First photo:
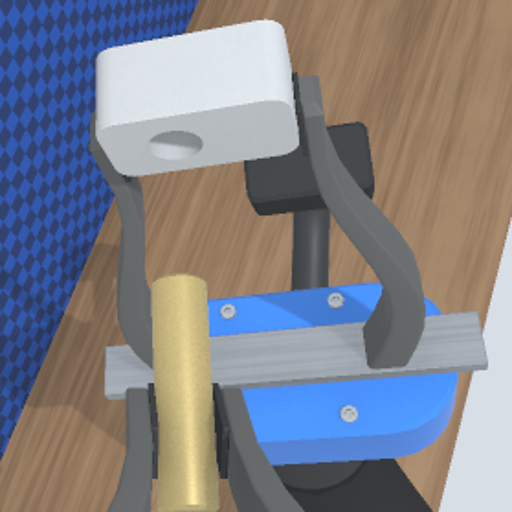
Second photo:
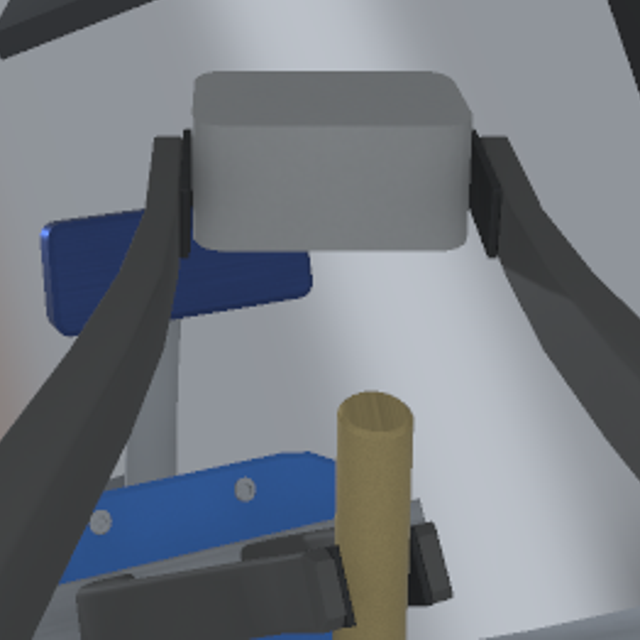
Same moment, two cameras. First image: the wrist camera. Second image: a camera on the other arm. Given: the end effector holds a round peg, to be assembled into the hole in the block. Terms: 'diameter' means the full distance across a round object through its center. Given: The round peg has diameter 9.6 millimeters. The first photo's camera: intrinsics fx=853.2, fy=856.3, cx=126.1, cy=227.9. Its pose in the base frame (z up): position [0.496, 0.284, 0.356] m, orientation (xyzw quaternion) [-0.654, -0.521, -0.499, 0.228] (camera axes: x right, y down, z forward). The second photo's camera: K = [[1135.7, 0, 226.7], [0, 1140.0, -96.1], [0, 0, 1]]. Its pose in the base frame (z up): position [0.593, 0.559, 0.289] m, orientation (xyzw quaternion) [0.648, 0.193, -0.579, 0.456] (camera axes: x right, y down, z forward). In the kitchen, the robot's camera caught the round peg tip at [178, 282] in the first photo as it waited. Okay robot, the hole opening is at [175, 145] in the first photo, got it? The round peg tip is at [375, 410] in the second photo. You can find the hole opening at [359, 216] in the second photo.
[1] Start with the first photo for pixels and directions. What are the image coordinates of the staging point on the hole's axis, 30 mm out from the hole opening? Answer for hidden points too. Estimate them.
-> [181, 306]
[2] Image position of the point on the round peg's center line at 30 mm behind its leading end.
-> [186, 461]
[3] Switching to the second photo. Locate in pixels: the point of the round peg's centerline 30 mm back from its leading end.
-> [369, 619]
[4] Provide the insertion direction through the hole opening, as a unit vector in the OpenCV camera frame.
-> [0.00, -0.98, -0.20]
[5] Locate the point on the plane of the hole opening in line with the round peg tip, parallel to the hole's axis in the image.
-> [380, 243]
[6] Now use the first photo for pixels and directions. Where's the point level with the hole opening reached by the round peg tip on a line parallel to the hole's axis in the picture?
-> [174, 165]
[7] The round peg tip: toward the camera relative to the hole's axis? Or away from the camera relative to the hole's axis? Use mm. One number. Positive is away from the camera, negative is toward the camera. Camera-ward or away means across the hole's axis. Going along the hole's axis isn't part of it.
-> 7.1
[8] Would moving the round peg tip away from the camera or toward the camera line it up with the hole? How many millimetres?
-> toward, 7.1 mm
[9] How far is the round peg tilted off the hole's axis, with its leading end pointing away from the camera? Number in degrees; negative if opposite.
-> -1
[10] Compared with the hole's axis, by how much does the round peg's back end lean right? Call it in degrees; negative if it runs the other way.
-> 0
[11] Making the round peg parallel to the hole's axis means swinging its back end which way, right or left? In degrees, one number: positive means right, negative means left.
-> 0
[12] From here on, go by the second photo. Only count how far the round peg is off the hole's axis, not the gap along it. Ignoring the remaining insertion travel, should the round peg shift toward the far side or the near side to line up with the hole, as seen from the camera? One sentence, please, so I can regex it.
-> It should shift toward the far side.
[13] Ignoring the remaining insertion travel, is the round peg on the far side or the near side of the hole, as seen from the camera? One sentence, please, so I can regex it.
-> It is on the near side.
